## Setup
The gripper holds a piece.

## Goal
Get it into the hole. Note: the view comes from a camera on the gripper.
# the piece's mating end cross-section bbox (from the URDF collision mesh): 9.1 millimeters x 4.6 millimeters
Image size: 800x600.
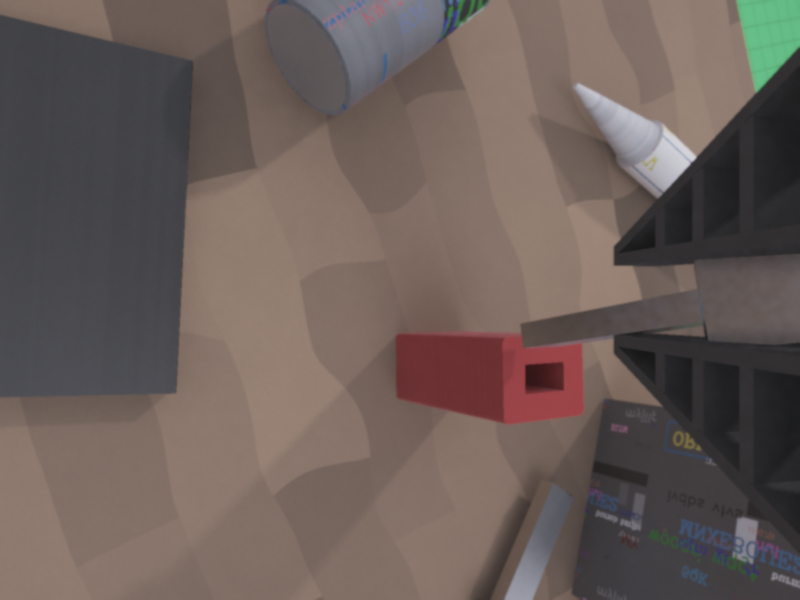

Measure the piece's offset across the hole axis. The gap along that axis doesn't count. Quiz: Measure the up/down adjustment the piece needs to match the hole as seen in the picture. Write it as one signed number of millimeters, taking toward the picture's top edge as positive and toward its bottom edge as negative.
-8.0 mm
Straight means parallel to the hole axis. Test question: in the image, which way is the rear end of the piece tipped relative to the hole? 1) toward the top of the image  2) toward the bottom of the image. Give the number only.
1
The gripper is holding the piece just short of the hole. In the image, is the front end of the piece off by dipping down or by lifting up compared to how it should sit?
down
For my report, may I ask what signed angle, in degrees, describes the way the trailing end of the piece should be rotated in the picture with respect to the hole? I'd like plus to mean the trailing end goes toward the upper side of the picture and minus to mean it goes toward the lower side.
-8°
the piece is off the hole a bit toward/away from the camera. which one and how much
toward, 7.0 mm
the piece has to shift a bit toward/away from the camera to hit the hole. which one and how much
away, 7.0 mm
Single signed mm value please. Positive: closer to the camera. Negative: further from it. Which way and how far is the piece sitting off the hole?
7.0
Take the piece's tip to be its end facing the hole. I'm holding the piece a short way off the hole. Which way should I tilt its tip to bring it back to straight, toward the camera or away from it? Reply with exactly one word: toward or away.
away
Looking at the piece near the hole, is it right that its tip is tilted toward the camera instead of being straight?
Yes
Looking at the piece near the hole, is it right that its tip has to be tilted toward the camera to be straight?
No
